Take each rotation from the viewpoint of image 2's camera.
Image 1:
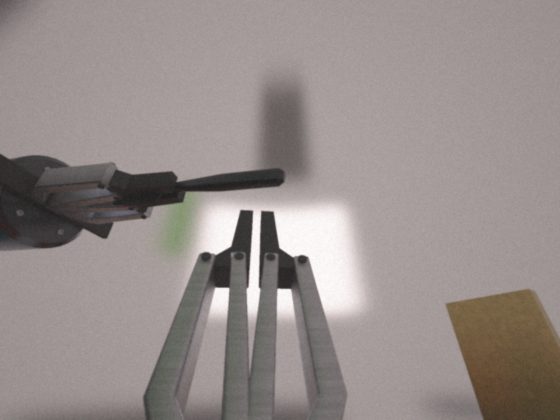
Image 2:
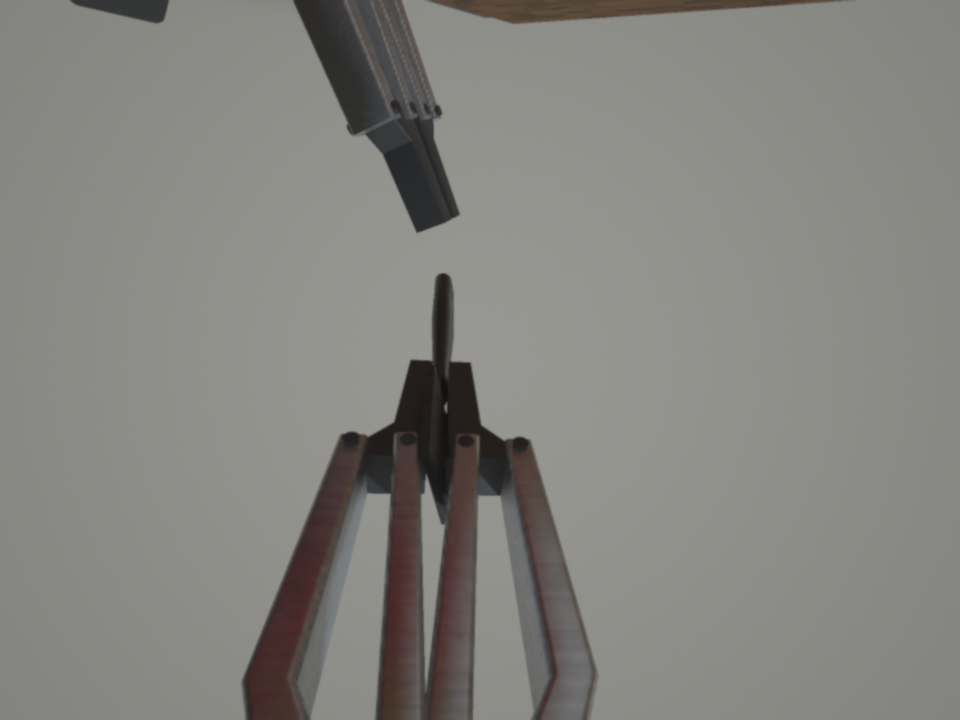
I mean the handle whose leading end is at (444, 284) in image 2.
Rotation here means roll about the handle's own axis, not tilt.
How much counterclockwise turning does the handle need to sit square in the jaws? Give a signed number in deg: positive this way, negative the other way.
-13
